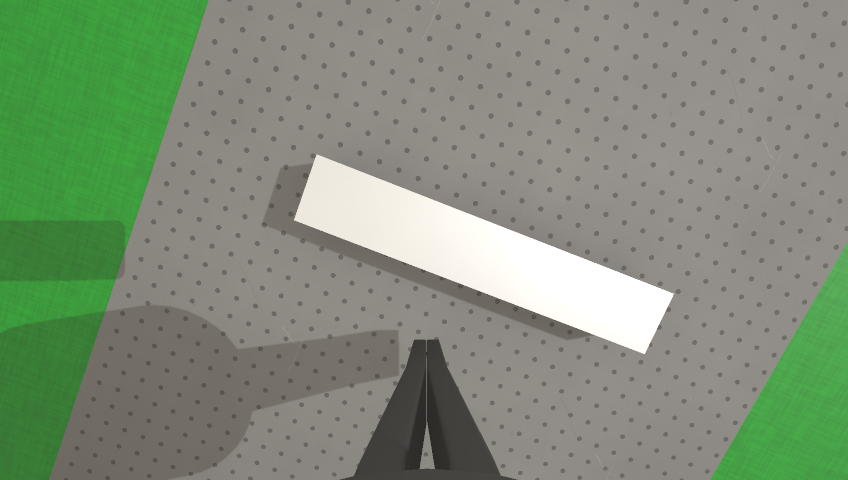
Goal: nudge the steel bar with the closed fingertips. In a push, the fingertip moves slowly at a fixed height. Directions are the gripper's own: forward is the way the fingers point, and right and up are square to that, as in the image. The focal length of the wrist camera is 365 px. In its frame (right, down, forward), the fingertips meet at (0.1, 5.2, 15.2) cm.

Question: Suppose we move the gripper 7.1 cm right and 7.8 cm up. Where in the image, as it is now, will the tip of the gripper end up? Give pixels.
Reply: (606, 175)

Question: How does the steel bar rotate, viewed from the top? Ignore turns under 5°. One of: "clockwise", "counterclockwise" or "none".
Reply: counterclockwise

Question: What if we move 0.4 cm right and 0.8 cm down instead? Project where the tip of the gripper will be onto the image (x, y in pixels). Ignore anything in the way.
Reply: (435, 383)
